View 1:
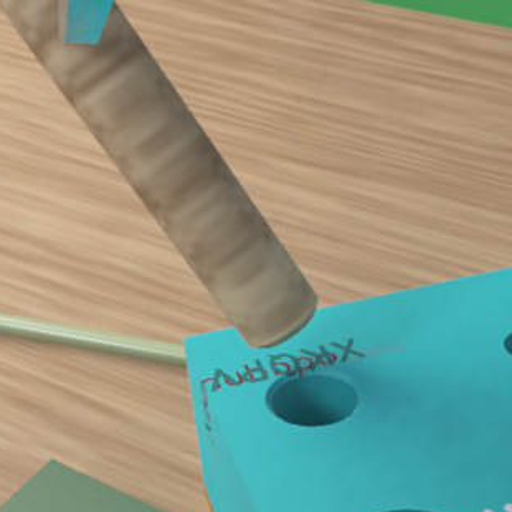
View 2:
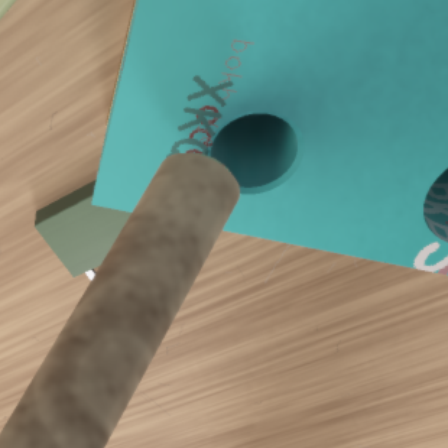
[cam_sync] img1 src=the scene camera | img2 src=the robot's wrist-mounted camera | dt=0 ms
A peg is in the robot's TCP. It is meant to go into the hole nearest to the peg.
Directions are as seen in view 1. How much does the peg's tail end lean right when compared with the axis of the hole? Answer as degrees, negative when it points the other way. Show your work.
Leading end at (287, 327)
50 mm back along its center line: (145, 128)
If it were straight, that would be at (271, 97)
The difference has a component of 132.1 px left
At about 5.3 px/mm, that's 132.1 / 5.3 = 24.9 mm
Its tail end leans asin(24.9 / 50) = 30° that way, so its leading end points right
Final answer: -30
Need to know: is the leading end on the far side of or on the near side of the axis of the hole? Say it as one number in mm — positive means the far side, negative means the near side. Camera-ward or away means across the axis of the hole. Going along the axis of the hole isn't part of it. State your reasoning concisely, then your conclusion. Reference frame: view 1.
View 1: leading end at (287, 327), hole at (314, 396)
View 2: leading end at (202, 176), hole at (253, 154)
Let g be the gap along the axis, d the offset away from view 1's camera, and s the offset to the right in view 1
s ≈ -4.8 mm
In view 1 it looks 14.8 mm out along the axis: 0.8 g + 0.6 d + 0.01 s = 14.8
In view 2 it looks 2.3 mm out along the axis: 0.47 g - 0.59 d - 0.65 s = 2.3
Solving: g = 11.0 mm, d = 10.1 mm
Final answer: 10.1
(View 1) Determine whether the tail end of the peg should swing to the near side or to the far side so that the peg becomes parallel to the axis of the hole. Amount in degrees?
11 degrees to the near side
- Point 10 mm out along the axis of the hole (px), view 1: (312, 356)
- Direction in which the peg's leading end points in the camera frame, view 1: [0.55, 0.75, 0.36]
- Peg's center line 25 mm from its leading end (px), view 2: (151, 265)
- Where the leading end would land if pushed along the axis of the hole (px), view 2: (201, 152)
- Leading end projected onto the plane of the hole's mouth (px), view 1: (290, 370)
